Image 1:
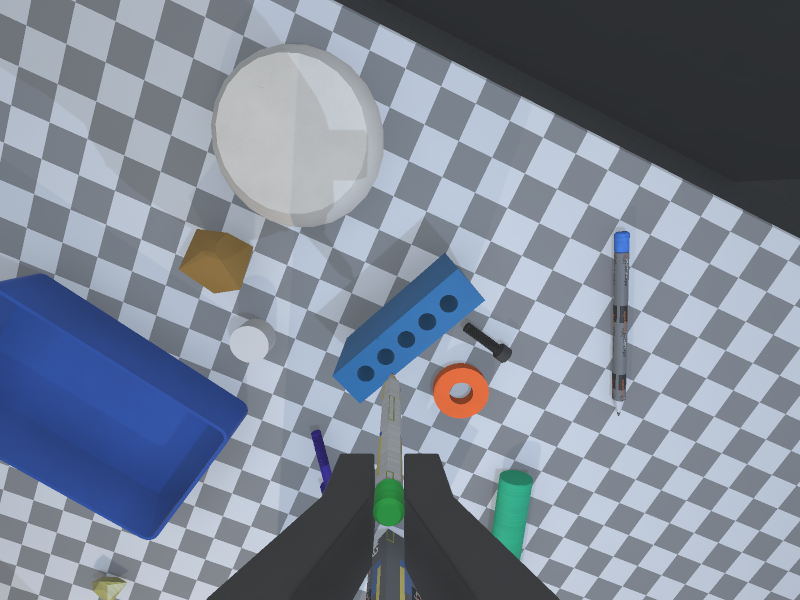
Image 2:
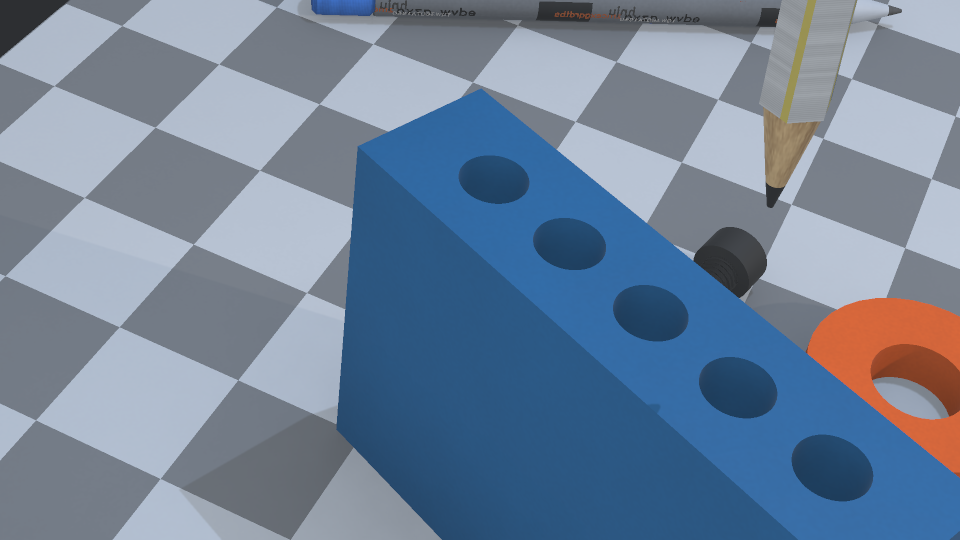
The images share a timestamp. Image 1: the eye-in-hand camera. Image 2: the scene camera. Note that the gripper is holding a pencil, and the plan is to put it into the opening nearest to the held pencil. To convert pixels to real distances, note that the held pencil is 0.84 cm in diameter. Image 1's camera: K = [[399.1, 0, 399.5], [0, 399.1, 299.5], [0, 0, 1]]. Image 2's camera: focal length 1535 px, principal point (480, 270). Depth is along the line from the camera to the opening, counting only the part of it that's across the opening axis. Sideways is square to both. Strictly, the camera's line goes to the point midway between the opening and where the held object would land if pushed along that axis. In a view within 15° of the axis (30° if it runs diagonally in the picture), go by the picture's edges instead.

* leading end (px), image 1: (392, 373)
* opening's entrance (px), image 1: (385, 356)
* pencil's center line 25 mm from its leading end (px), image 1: (391, 393)
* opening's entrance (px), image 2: (738, 387)
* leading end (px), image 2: (770, 205)
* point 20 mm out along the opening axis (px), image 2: (777, 280)
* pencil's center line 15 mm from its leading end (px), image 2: (794, 106)
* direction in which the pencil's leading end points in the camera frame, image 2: [-0.04, 0.71, 0.71]
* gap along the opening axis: 27.9 mm
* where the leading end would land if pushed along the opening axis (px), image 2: (717, 360)
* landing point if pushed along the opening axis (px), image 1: (393, 353)
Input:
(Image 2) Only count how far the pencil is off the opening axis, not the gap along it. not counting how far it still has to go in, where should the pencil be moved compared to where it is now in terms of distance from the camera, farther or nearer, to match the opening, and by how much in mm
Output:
nearer, 3.3 mm
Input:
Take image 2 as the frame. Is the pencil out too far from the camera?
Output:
Yes
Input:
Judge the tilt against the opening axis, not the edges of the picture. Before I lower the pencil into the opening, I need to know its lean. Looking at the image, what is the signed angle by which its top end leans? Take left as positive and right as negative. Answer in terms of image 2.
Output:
4°
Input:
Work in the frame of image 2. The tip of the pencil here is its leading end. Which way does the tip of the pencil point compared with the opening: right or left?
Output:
Right
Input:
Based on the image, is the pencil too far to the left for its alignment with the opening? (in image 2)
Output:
Yes
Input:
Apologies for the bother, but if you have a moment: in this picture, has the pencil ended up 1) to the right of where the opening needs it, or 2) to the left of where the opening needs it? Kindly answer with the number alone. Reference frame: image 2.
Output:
2
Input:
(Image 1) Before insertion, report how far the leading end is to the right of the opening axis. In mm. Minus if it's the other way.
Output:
4.2
